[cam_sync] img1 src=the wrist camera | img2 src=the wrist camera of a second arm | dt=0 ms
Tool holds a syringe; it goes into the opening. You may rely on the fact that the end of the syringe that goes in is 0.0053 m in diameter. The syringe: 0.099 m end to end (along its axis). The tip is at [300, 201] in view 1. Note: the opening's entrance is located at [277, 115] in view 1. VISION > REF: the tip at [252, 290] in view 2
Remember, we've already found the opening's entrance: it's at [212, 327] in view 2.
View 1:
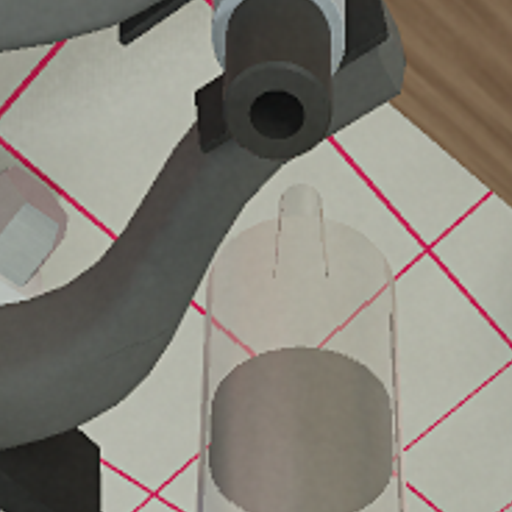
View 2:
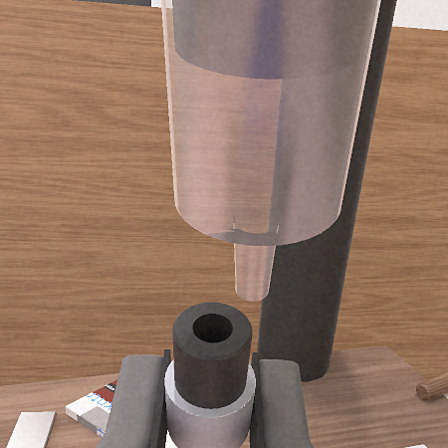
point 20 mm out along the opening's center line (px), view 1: [274, 259]
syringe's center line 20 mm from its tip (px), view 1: [301, 343]
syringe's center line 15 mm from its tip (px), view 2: [258, 185]
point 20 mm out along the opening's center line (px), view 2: [218, 205]
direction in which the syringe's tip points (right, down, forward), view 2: [-0.01, 0.71, 0.70]
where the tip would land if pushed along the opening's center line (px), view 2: [247, 329]
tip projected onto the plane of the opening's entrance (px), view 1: [301, 151]

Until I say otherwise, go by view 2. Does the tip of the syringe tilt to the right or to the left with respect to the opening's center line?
right

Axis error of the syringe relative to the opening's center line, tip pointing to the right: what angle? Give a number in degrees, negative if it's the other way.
2

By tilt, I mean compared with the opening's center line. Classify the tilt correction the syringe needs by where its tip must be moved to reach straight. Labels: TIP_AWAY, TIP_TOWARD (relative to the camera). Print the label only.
TIP_AWAY

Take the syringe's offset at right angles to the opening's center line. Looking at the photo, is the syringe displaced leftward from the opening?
No

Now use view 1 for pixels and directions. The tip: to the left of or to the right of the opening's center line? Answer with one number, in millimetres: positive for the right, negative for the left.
2.5

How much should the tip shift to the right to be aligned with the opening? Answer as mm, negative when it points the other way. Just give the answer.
-2.5

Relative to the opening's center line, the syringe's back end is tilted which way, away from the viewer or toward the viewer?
toward

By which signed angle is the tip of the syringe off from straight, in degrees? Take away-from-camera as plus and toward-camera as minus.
+3°
